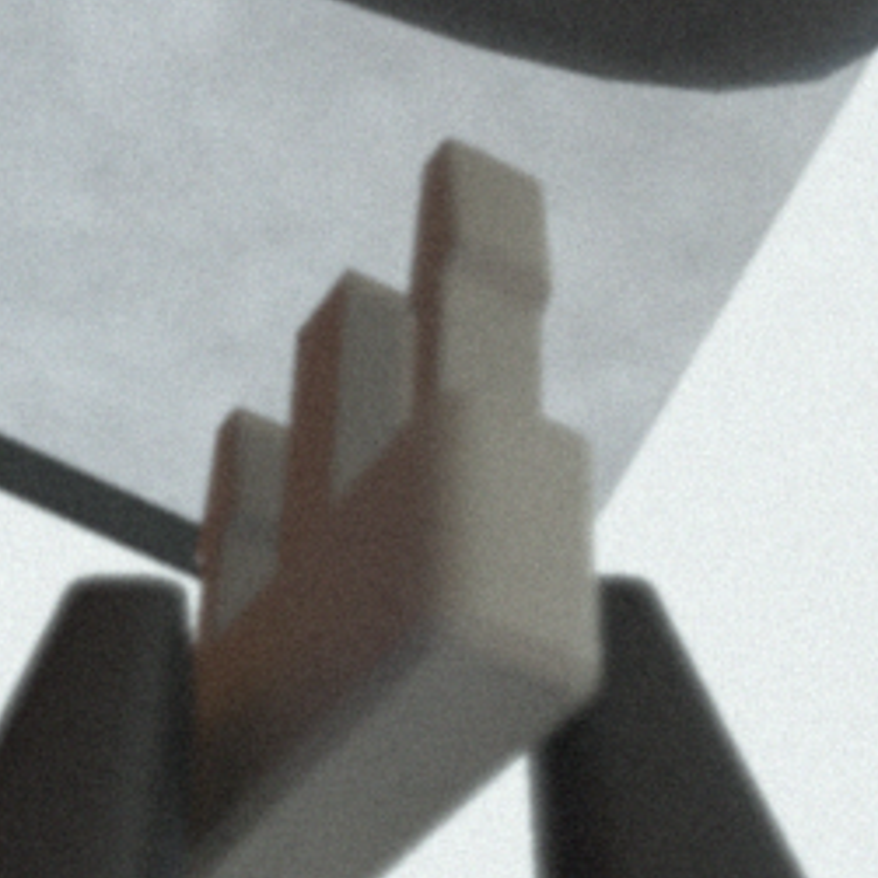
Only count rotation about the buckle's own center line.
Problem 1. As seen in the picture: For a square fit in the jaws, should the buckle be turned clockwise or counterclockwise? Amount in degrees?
Counterclockwise, 30 deg
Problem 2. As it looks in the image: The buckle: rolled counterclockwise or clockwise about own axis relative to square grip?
Clockwise
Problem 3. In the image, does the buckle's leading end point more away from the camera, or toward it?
Away
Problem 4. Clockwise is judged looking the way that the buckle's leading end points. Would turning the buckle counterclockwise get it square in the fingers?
Yes
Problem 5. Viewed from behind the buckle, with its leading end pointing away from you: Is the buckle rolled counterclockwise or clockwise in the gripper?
Clockwise
